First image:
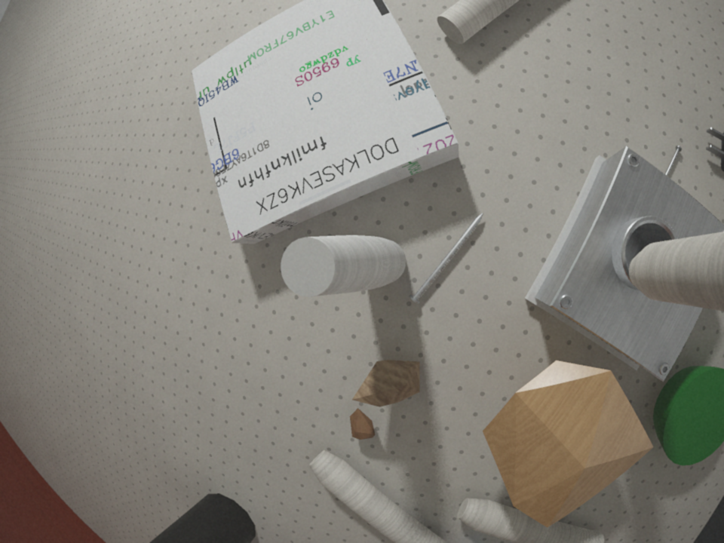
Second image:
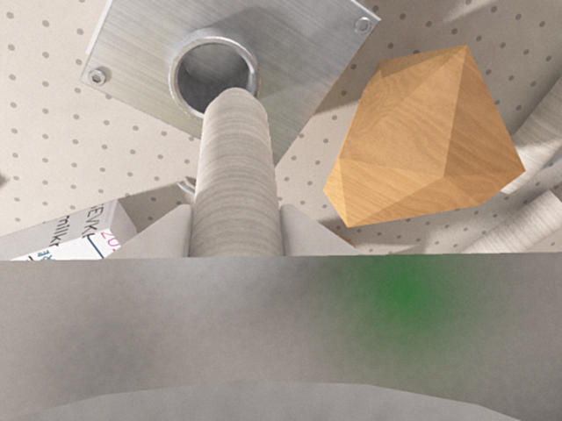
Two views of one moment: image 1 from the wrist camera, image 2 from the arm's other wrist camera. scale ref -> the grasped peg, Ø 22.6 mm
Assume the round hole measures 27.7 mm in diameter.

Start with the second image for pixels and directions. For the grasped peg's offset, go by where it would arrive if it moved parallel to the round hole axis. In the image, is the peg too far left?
No
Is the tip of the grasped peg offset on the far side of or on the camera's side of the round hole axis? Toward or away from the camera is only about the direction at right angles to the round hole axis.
far side
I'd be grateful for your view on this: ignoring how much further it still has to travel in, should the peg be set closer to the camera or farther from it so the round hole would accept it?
closer
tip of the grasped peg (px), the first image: (643, 271)
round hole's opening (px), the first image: (652, 254)
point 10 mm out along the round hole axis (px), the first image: (663, 254)
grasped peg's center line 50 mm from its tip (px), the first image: (712, 271)
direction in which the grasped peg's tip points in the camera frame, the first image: [0.27, 0.00, 0.96]
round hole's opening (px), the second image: (215, 83)
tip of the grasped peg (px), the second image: (236, 106)
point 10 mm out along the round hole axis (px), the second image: (215, 94)
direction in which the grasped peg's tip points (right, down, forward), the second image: [-0.08, -0.60, 0.80]
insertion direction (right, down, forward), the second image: [-0.12, -0.60, 0.79]
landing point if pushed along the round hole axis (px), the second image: (235, 102)
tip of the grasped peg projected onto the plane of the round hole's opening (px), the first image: (639, 271)
